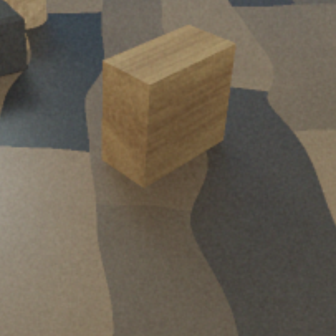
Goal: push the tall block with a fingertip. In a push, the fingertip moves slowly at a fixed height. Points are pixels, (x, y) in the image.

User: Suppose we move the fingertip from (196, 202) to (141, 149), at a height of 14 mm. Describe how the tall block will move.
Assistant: It slides, and turns clockwise by about 30° (seen from above).
